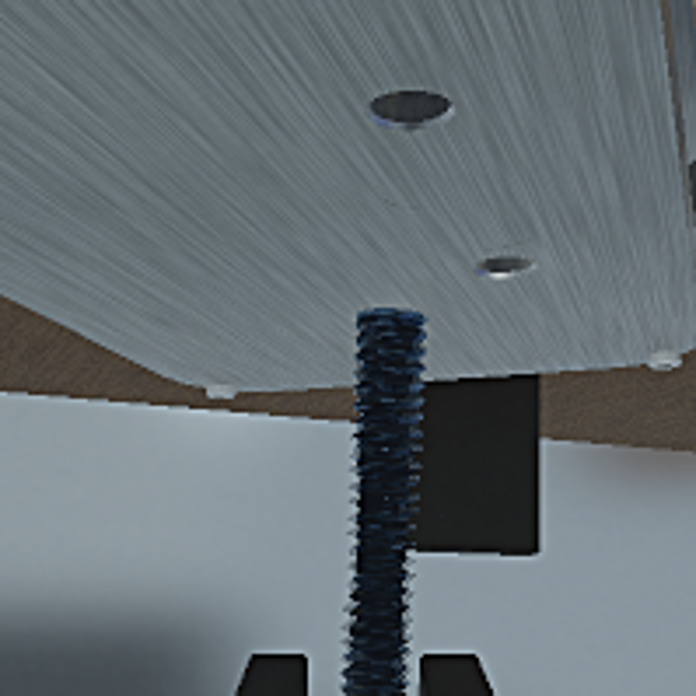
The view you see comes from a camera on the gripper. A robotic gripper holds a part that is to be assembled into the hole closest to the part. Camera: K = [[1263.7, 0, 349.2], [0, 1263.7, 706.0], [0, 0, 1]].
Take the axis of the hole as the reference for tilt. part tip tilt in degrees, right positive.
3
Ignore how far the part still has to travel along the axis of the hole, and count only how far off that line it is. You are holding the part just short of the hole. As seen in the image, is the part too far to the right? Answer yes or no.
No
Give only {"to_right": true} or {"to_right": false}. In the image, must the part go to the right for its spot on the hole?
{"to_right": true}
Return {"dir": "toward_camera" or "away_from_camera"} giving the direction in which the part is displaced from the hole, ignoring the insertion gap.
{"dir": "toward_camera"}
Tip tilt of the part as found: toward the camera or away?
As found, the tip is tilted 5° toward the camera.
